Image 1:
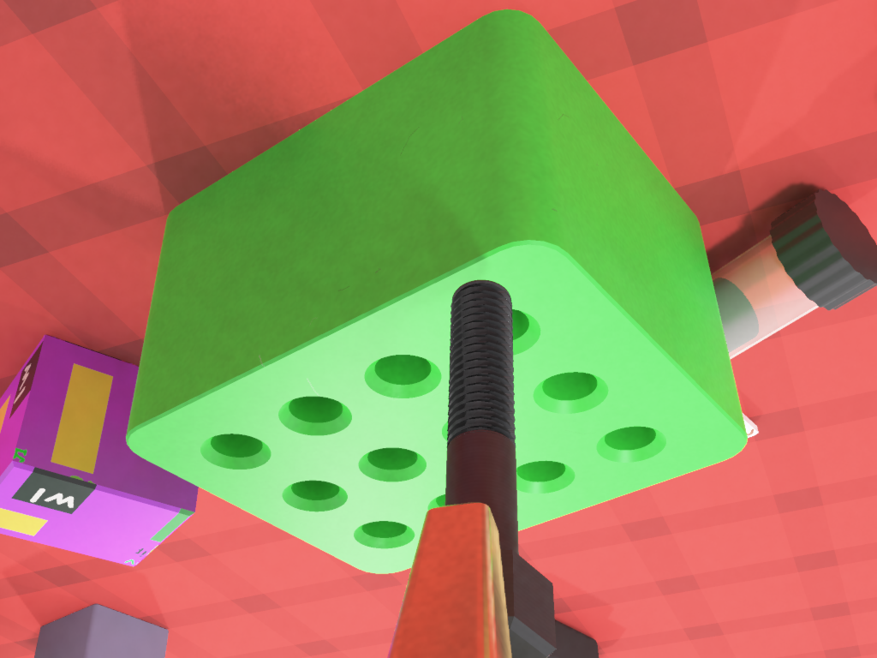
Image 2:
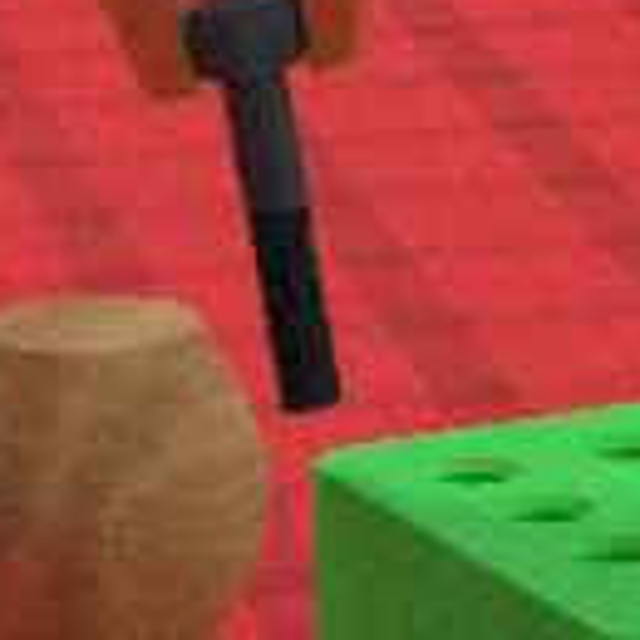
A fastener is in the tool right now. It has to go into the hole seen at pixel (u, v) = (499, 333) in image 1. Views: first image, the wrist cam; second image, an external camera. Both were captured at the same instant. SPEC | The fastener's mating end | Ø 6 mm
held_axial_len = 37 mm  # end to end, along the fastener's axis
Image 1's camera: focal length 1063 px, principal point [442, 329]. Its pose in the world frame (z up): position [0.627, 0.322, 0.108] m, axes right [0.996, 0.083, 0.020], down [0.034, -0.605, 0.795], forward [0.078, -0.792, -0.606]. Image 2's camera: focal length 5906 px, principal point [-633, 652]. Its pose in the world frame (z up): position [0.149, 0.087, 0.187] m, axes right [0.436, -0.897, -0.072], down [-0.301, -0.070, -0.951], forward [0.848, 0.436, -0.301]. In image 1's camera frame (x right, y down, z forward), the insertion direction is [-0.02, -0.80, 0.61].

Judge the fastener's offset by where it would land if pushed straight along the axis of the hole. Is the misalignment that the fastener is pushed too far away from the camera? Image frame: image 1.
No
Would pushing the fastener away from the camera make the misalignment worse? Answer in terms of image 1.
No
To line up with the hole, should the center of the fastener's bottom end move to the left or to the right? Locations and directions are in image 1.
Right
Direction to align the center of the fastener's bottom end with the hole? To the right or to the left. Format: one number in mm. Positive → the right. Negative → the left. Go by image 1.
2
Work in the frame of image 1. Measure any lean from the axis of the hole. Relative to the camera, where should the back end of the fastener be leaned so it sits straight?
Away from the camera
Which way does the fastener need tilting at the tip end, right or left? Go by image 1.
Left
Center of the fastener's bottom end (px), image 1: [481, 300]
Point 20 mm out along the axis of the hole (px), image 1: [510, 494]
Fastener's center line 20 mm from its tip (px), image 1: [481, 466]
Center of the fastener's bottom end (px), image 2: [311, 403]
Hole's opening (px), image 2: [474, 469]
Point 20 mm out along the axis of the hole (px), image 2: [470, 251]
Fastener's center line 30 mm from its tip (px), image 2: [253, 79]
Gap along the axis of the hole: 6 mm
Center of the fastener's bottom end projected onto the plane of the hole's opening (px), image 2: [313, 473]
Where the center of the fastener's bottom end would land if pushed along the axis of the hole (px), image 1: [478, 250]
